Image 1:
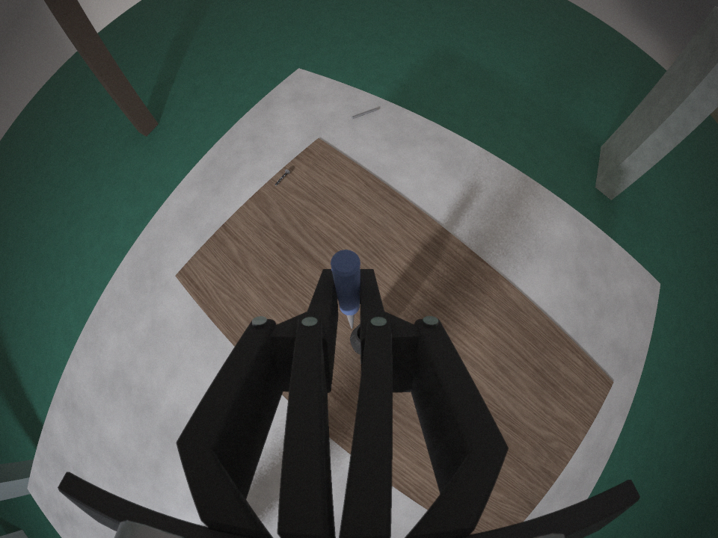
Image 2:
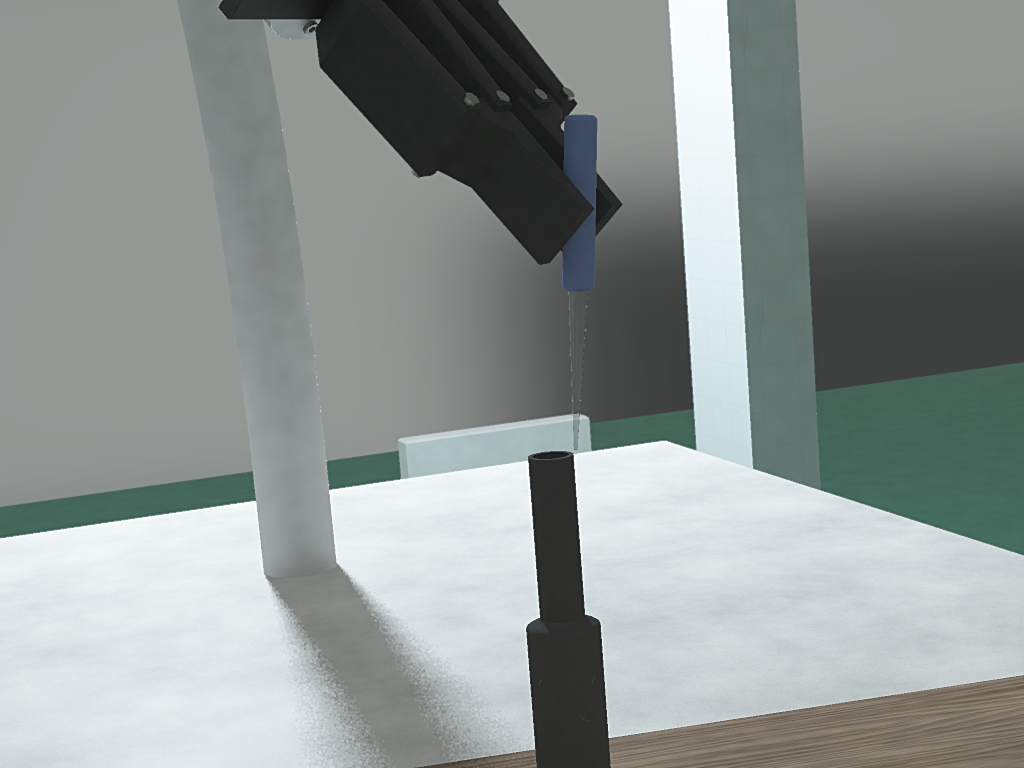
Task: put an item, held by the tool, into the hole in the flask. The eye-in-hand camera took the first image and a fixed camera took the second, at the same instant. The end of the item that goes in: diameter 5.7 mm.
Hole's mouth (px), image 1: (365,332)
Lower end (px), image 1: (351,327)
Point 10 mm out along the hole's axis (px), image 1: (366,331)
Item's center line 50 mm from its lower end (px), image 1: (349,305)
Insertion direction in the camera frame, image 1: [0.00, 0.30, 0.96]
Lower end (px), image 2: (575,449)
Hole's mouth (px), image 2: (550,455)
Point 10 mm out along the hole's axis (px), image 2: (548,422)
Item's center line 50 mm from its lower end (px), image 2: (578,286)
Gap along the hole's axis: 0.2 mm
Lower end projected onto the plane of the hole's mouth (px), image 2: (575,450)
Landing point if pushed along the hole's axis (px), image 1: (351,327)

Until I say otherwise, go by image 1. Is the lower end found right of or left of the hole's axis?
Left

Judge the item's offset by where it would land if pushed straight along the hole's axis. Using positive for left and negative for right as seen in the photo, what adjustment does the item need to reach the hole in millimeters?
-8.7 mm

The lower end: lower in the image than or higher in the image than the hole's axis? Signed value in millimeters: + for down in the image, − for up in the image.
-3.2

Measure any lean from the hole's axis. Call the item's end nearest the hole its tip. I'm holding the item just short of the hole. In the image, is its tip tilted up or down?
Down

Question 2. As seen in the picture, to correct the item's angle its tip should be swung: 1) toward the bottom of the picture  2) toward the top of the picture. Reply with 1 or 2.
2
